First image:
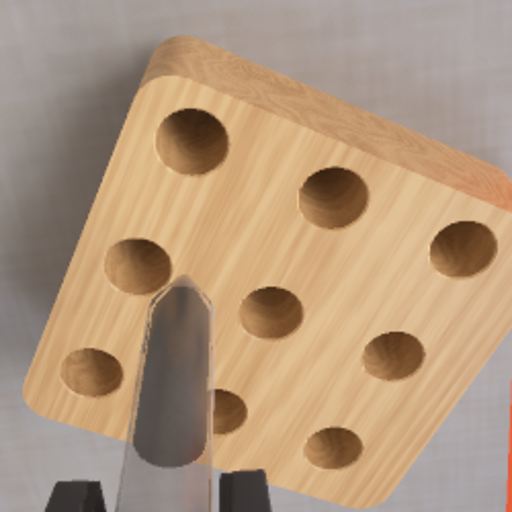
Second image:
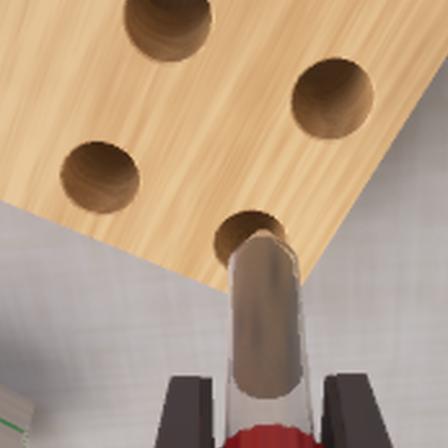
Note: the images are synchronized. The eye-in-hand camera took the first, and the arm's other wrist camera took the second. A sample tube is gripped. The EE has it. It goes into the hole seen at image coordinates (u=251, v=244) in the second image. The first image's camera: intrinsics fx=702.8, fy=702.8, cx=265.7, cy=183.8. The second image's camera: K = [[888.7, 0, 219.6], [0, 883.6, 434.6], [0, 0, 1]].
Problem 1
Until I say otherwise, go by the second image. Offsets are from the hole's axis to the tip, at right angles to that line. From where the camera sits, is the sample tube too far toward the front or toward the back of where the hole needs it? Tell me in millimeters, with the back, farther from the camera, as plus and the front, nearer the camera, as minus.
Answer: -17.3 mm
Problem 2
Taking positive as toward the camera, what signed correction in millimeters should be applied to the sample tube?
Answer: -17.3 mm
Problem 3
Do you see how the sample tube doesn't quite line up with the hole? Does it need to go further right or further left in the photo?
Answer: It needs to go further left.
